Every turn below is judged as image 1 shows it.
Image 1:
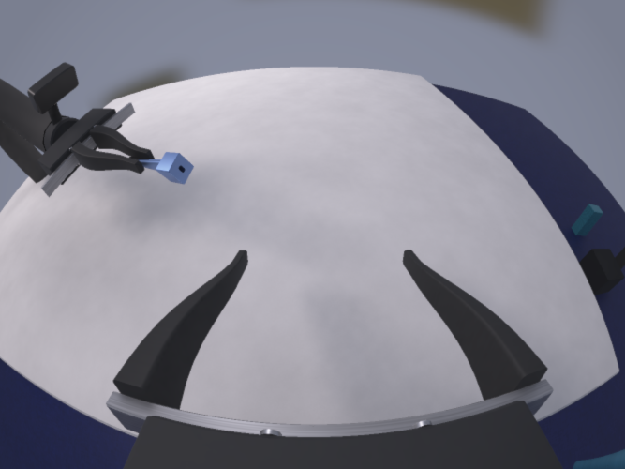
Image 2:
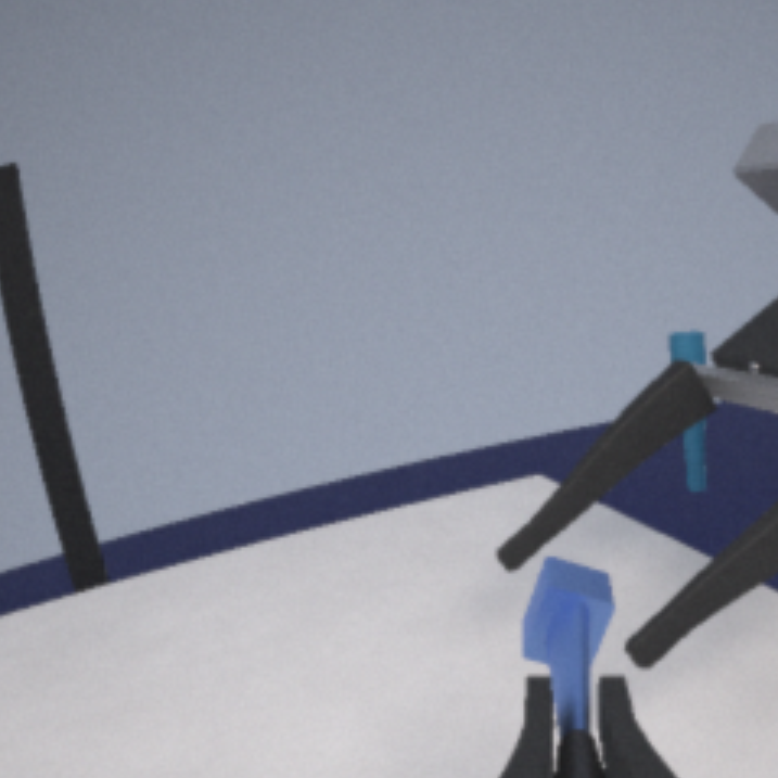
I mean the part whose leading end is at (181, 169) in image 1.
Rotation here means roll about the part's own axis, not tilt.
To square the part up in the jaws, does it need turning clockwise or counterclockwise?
clockwise

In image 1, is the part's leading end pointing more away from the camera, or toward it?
toward

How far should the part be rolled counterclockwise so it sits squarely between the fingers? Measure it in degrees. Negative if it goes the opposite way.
-18
